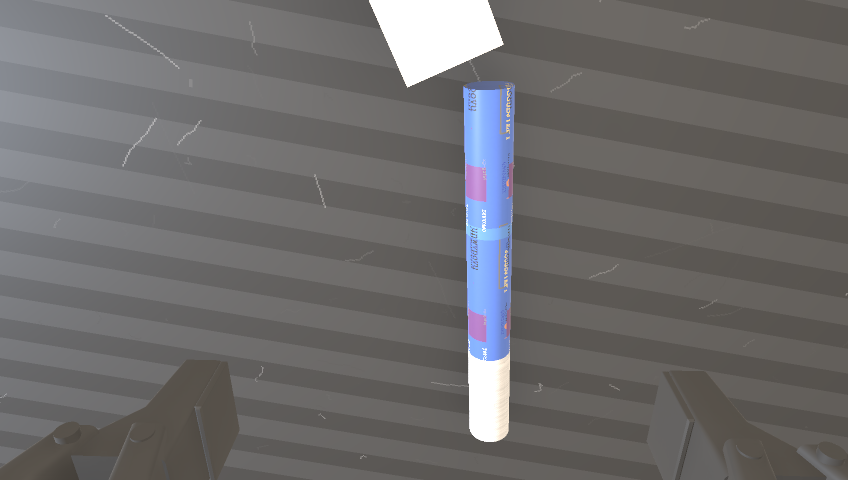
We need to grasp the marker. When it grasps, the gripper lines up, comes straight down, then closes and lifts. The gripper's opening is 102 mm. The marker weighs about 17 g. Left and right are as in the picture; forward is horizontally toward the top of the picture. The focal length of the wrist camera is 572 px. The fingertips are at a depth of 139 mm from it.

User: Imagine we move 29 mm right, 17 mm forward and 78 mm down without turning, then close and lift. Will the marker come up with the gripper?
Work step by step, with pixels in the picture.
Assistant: Open fingertips: (380, 212) and (671, 216)
Their height above the table: 4 mm
Way in: clear.
The fingers overlap it by 12 mm from their tips.
Width at the pads: 18 mm
Once gripped, the pads press on it head-on.
Weight: about 17 g
Center of mass: (489, 281), 25 mm horizontally from the middle of where it's gripped
The pads can hold that.
Answer: Yes
